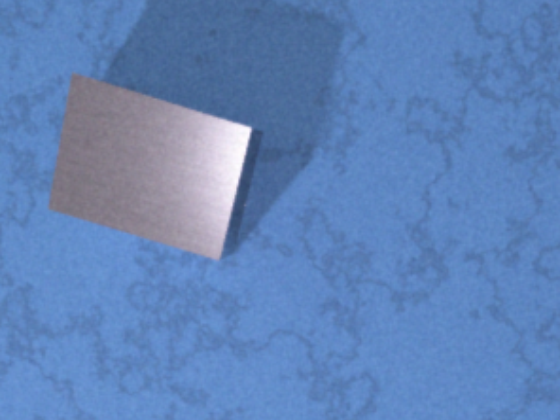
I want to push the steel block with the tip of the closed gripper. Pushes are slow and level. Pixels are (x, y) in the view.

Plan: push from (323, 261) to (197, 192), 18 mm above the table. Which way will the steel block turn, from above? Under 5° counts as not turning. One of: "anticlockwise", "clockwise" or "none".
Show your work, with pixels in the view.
In the view, it goes mostly left.
The center of mass is at (158, 169). Projected to the push's height, it's at (153, 169).
The push's line passes through the center of mass.
Pushing left, through the center of mass, slides it with almost no turn.
Answer: none
